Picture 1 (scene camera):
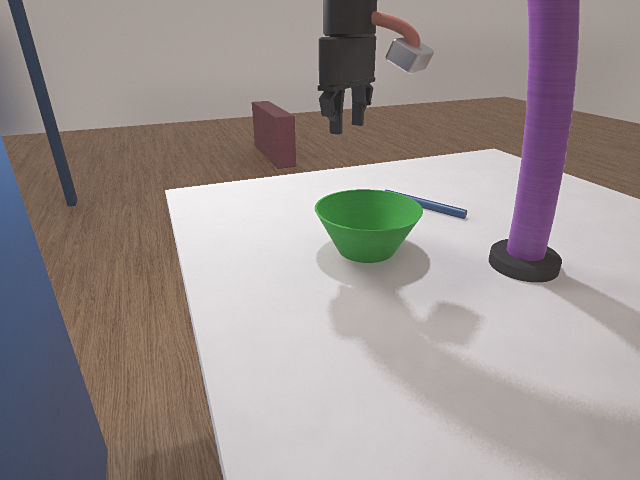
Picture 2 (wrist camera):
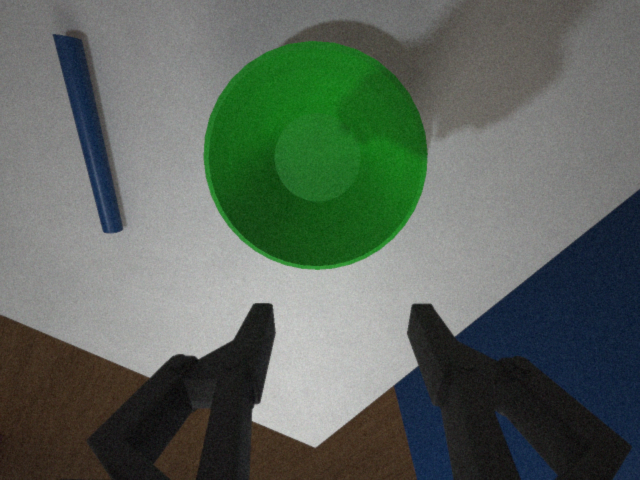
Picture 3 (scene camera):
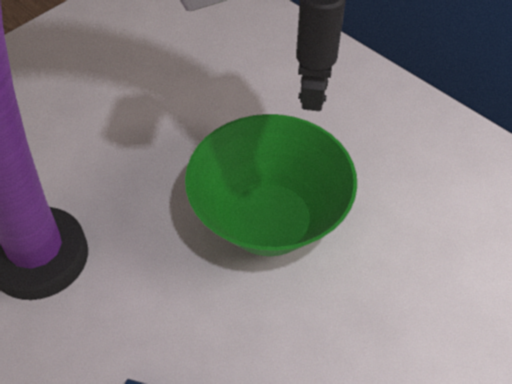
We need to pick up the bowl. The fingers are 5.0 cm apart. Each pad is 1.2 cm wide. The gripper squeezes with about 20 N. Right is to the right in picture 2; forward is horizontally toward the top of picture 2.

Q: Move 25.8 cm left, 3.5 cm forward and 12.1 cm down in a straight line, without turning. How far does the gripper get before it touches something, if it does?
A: All the way
